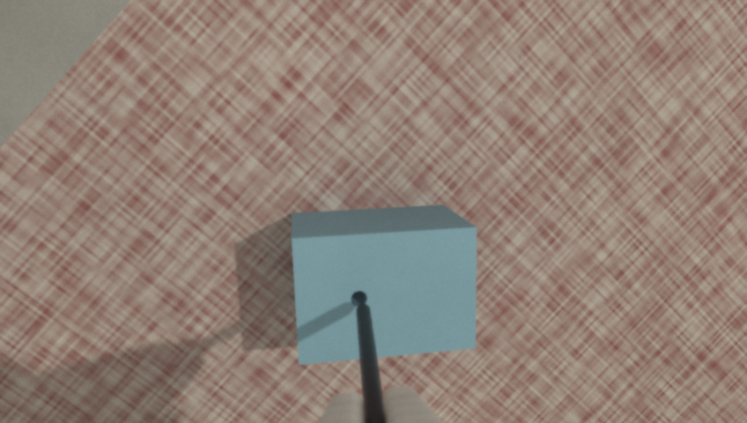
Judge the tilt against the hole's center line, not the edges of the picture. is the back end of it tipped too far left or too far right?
left
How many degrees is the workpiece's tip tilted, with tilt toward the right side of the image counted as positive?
5°
